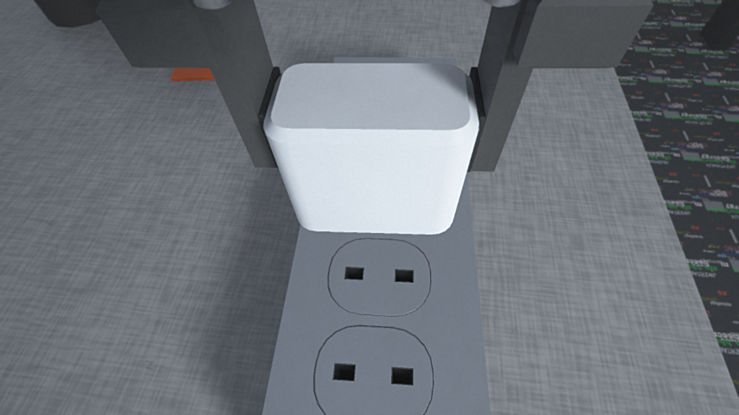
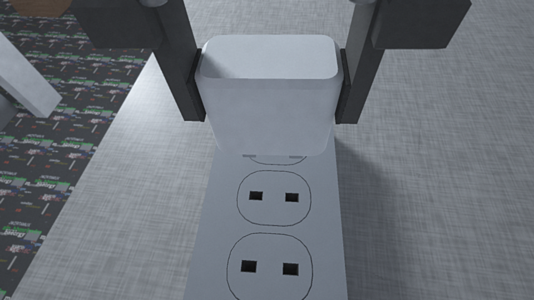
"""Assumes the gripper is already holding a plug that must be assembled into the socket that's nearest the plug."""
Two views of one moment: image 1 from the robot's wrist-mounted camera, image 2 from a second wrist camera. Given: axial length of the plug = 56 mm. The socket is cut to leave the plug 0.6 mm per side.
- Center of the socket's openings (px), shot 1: (379, 274)
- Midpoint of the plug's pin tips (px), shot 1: (376, 229)
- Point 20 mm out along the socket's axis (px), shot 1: (378, 254)
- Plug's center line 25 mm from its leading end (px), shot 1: (374, 184)
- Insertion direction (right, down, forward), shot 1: [0.04, 0.56, 0.83]
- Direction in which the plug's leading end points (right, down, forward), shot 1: [0.04, 0.56, 0.83]
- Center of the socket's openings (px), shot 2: (273, 196)
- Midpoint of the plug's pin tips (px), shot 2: (272, 154)
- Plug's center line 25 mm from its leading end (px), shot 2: (271, 121)
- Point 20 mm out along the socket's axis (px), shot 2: (273, 181)
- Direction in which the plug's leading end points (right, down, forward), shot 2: [0.04, 0.56, 0.83]
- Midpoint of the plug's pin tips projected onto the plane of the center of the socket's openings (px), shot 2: (274, 193)
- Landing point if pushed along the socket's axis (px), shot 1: (378, 279)

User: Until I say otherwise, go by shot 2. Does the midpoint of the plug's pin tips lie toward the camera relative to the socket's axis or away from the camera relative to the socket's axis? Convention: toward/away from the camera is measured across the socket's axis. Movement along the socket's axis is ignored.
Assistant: Away

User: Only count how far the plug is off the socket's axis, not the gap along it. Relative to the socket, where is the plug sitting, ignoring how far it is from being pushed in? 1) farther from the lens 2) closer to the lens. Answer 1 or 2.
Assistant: 1

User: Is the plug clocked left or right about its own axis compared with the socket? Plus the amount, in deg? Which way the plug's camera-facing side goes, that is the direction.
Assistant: 0.9° right

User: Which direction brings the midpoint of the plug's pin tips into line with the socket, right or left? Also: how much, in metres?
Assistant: 0.000 m

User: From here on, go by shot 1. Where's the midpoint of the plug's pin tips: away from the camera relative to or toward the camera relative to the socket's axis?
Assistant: Toward

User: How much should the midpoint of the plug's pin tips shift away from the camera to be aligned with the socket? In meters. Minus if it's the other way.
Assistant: 0.002
